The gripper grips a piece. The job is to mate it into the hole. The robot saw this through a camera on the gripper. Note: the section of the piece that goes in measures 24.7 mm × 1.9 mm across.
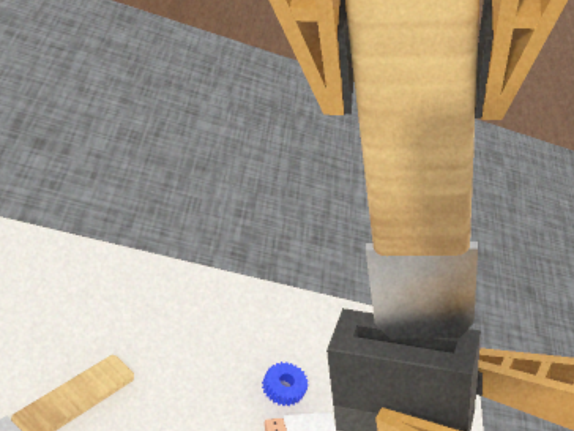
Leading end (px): [425, 336]
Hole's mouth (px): [404, 339]
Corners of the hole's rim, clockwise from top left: [356, 325], [457, 341], [454, 353], [352, 336]
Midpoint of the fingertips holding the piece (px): [413, 96]
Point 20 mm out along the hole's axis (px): [403, 285]
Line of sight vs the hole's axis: 40°
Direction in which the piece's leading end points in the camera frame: [0.01, 0.60, 0.80]

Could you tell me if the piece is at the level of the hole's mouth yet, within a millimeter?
Yes
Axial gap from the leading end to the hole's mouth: 0.4 mm
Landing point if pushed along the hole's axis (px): [425, 337]
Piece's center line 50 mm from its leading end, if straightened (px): [426, 185]

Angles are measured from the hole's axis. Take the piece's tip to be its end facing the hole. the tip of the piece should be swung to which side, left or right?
left

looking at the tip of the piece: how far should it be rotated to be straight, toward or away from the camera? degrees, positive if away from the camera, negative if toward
-9°

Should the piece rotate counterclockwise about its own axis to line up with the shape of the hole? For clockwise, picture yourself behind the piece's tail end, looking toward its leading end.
No

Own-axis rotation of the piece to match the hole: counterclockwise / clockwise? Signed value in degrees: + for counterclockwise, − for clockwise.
-12
